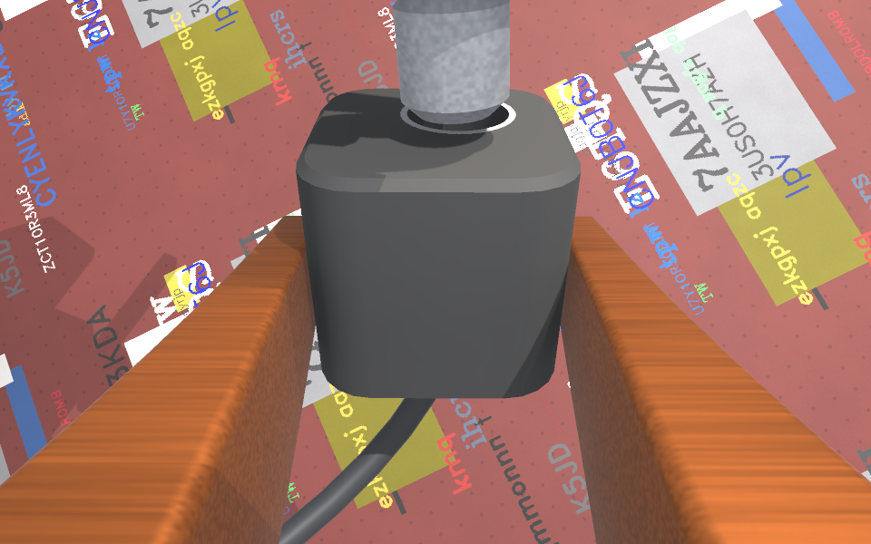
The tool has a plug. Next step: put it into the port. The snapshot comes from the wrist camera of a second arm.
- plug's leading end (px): (455, 111)
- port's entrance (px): (457, 113)
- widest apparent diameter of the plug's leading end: 75 px
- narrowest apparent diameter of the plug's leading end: 24 px
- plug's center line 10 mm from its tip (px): (451, 22)
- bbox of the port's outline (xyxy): [407, 97, 509, 131]
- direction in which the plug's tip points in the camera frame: [0.06, 0.84, 0.53]
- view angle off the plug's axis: 72°
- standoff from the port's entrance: 3.0 mm
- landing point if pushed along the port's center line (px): (455, 135)
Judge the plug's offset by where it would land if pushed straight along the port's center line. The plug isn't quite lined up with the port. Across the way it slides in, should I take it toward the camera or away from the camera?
away
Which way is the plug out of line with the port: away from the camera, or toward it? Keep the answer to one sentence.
It is out of line toward the camera.
